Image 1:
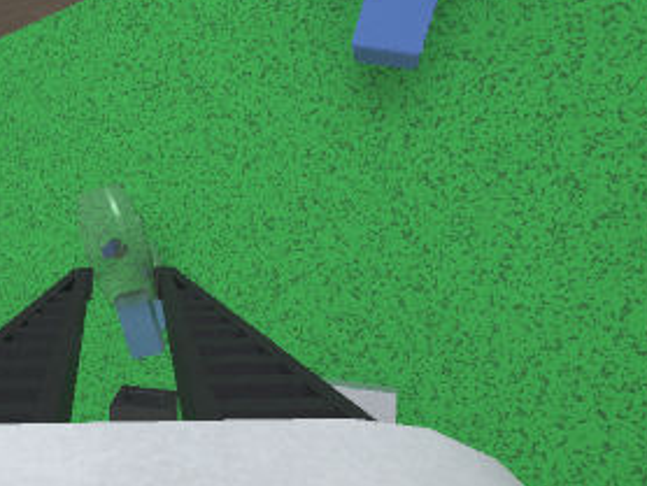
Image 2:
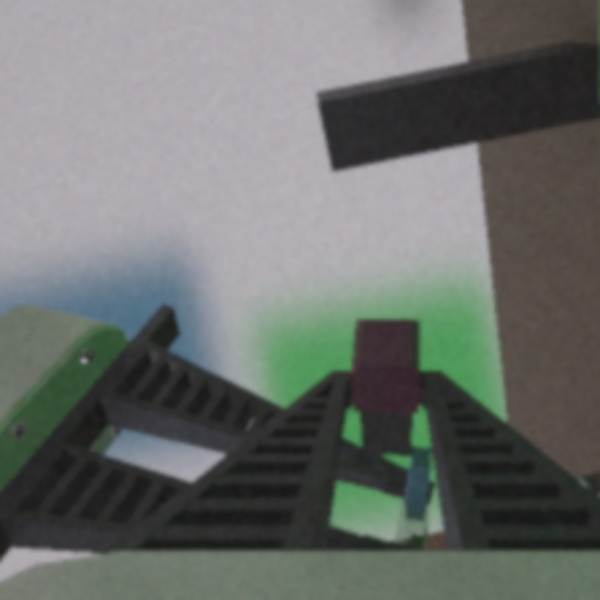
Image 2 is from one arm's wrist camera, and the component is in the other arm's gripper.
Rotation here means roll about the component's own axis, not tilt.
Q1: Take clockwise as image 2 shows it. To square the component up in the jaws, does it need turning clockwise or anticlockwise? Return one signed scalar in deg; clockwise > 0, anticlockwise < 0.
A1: 13
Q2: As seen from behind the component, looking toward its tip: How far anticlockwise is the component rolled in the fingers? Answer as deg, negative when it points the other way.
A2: -13
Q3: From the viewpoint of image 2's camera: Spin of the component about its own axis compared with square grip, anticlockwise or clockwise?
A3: anticlockwise
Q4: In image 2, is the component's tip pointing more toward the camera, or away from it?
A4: toward
